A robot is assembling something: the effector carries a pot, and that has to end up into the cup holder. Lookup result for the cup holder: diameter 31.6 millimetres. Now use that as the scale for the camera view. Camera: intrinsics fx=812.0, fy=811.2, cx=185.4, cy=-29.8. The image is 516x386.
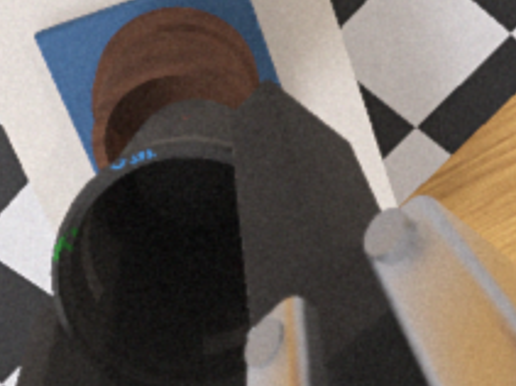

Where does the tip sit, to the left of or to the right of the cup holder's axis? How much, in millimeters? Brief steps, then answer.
Tip at (197, 164), cup holder at (176, 141)
Gap along the axis ≈ 15.2 mm
Pushed straight in, it lands at (195, 127)
Its miss has a component of 19.3 px to the right
Scale that way ≈ 4.62 px/mm
Offset = 19.3 / 4.62 = 4.2 mm
So: Right, 4.2 mm
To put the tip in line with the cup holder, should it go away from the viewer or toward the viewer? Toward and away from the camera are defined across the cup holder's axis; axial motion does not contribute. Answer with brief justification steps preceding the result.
Tip at (197, 164), cup holder at (176, 141)
Gap along the axis ≈ 15.2 mm
Pushed straight in, it lands at (195, 127)
Its miss has a component of 13.6 px toward the viewer
Scale that way ≈ 4.13 px/mm
Offset = 13.6 / 4.13 = 3.3 mm
So: Away
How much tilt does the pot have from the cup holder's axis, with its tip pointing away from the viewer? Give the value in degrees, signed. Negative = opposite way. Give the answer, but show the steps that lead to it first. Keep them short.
If it were straight, the pot would be seen about 31° from end-on
It's seen about 22° from end-on
Its tail end leans 31 - 22 = 9° toward the viewer, so its tip points away from the viewer
So: 9
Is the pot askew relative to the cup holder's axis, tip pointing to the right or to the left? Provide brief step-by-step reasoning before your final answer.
Tip at (197, 164)
30 mm back along its center line: (192, 234)
If it were straight, that would be at (201, 261)
The difference has a component of 8.5 px to the left
At about 6.17 px/mm, that's 8.5 / 6.17 = 1.4 mm
Its tail end leans asin(1.4 / 30) = 3° that way, so its tip points to the right
So: Right
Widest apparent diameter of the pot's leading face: 136 px
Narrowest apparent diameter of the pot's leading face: 129 px
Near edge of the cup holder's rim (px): (175, 75)
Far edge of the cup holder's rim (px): (178, 204)
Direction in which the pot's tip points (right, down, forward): [0.04, -0.14, 0.99]
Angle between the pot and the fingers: 11°
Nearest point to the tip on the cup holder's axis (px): (176, 179)
